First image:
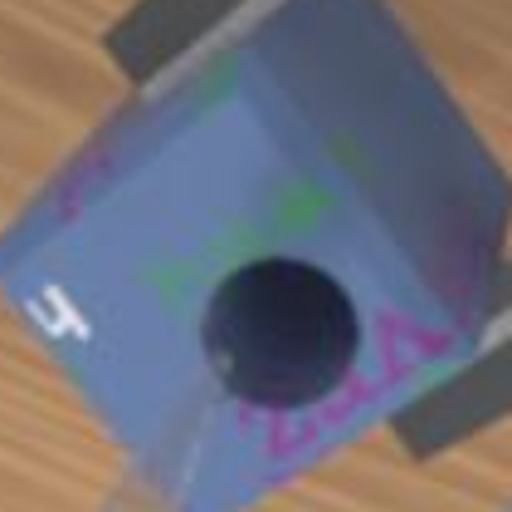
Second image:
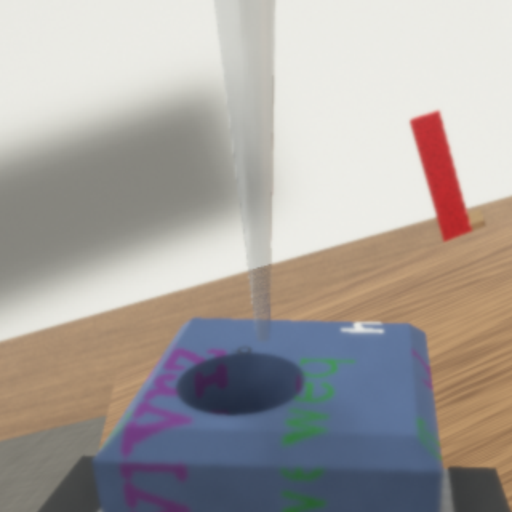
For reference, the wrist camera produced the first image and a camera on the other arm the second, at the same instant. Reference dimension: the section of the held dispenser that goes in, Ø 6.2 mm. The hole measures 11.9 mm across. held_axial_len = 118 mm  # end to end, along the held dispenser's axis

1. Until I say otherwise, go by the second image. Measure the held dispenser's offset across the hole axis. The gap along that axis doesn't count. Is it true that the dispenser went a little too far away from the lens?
Yes
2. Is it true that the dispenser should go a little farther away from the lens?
No
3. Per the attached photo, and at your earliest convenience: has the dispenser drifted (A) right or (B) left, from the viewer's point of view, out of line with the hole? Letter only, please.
A
